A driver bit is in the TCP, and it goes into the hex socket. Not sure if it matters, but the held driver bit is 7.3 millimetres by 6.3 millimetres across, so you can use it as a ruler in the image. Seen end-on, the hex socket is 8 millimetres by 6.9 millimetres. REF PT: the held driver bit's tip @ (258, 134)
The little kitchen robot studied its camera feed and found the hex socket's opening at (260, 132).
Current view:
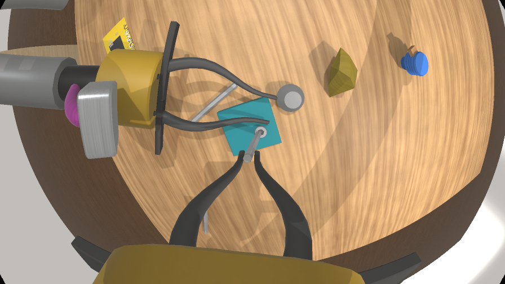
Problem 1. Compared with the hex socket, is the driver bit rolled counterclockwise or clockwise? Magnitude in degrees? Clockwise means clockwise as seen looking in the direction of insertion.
Can't tell exactly from this view: probably between 28° clockwise and 11° counterclockwise. I'd look again from closer, or from another side.
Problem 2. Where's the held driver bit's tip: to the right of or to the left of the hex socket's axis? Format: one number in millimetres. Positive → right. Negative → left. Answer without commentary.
-2.8
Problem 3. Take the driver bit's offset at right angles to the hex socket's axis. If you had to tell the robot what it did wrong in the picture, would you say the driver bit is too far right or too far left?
I'd say it's too far left.
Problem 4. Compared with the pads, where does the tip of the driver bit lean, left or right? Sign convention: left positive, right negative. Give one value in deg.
-6
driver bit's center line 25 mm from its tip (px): (255, 140)
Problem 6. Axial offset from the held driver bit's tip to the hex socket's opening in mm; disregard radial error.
Hard to tell at this size: about 0 to 5 mm. A closer look would settle it.
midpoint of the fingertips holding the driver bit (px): (249, 151)
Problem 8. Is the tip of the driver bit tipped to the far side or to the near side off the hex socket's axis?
far side
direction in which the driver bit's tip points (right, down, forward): [0.14, -0.29, 0.95]
